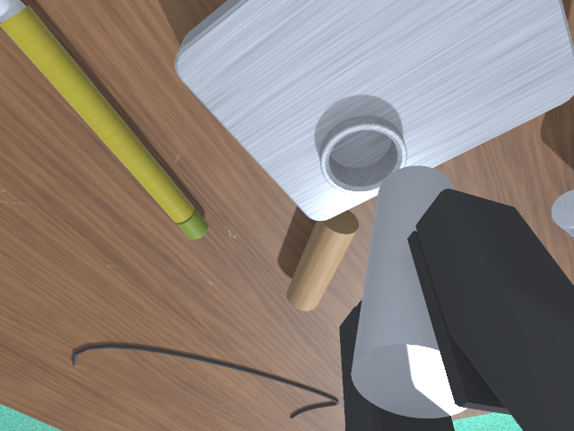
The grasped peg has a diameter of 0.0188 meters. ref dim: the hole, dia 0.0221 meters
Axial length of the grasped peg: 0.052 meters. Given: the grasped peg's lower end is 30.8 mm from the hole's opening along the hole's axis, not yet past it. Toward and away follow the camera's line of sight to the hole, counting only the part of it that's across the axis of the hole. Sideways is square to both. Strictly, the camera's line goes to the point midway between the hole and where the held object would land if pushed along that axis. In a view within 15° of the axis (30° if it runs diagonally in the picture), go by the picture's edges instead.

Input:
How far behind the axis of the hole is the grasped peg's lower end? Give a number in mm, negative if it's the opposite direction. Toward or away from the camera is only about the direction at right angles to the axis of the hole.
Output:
-8
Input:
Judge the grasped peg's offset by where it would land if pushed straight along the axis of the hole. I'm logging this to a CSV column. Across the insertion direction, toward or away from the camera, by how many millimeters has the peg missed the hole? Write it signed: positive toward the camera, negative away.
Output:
8
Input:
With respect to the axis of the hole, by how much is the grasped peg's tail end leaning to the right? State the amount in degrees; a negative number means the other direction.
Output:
-11
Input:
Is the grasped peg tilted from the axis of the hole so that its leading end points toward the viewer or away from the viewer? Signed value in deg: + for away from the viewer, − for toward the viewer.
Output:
10
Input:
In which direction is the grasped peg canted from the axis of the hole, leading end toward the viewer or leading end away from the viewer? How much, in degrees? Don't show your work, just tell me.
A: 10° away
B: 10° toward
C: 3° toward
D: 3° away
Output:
A
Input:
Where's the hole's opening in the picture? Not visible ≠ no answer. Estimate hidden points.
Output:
(363, 162)
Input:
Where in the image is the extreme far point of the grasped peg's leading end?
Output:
(421, 228)
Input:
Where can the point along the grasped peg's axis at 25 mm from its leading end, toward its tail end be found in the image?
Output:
(414, 266)
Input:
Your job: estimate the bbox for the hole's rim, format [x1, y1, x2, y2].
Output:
[329, 132, 398, 188]
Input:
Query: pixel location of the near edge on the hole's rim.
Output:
(354, 134)
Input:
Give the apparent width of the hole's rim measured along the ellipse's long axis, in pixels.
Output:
70 px
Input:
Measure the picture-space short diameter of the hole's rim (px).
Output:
55 px
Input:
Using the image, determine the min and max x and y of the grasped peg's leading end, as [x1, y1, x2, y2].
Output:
[377, 165, 456, 228]
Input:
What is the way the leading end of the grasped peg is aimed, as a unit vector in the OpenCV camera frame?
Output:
[0.25, -0.58, 0.78]
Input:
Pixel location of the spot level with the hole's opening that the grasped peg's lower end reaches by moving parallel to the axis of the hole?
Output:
(393, 132)
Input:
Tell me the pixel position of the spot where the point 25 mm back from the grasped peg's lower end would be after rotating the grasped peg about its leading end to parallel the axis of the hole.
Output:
(442, 277)
